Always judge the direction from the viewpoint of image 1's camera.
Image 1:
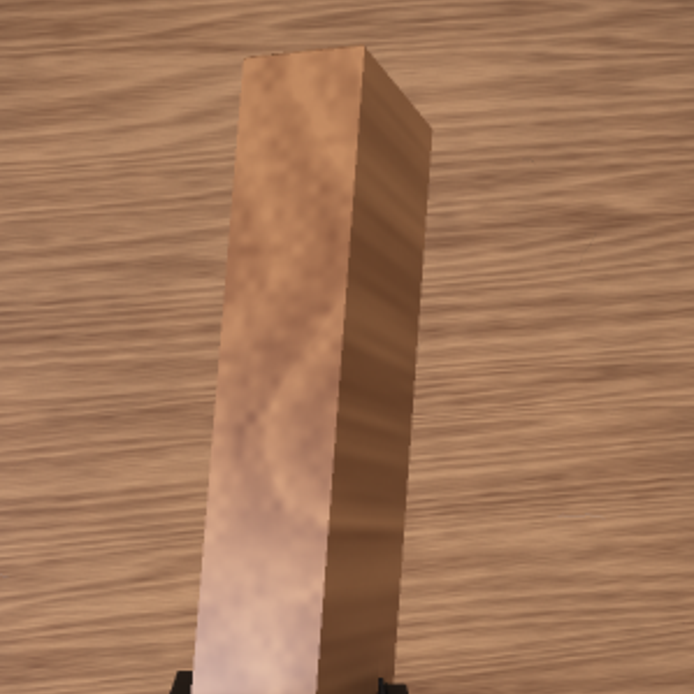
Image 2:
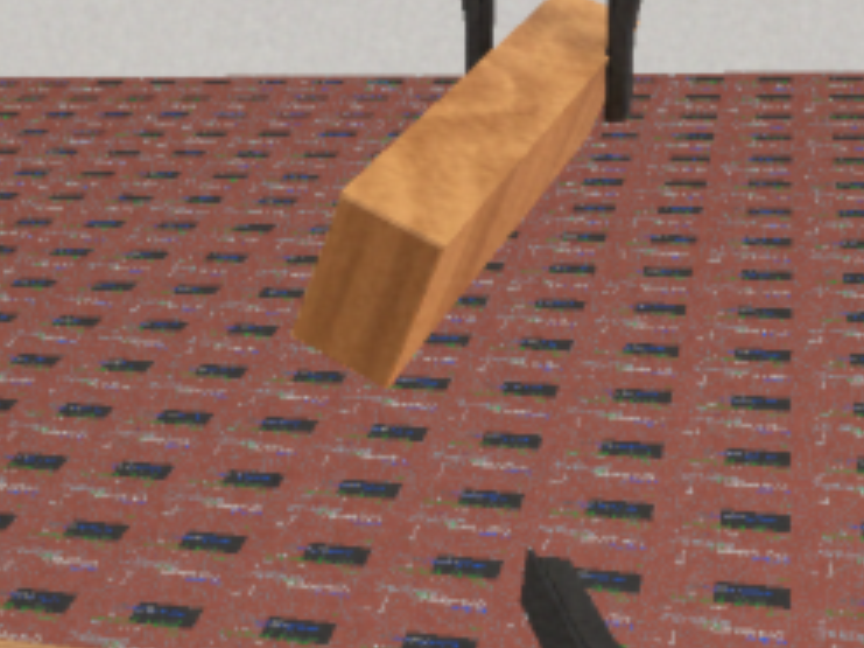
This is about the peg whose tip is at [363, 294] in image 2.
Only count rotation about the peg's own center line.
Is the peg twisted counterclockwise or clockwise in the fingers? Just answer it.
counterclockwise
